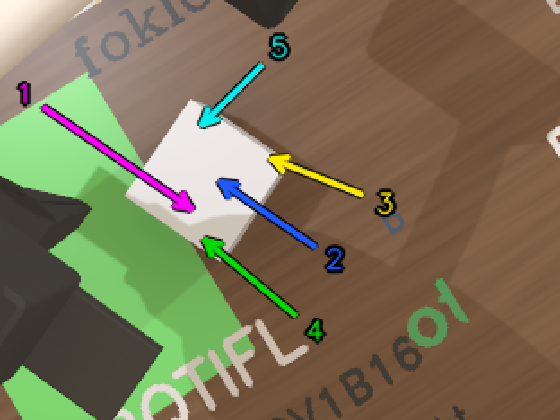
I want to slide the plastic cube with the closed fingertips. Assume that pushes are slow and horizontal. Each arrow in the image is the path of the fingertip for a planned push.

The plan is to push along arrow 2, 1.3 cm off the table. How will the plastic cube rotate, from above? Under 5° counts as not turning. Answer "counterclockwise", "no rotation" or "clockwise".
no rotation
